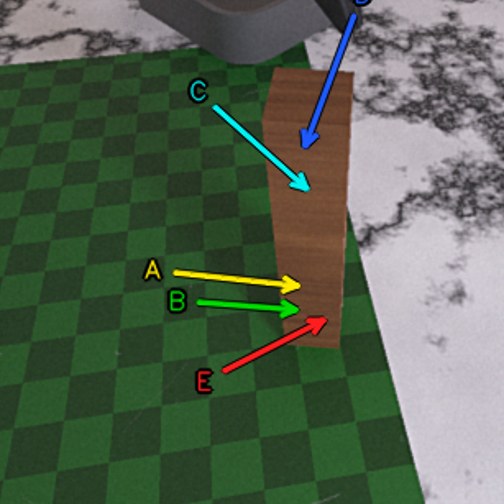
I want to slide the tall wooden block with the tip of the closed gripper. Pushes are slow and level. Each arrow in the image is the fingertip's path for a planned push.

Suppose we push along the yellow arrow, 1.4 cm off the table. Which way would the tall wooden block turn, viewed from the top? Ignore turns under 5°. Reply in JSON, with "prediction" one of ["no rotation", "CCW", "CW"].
{"prediction": "CW"}
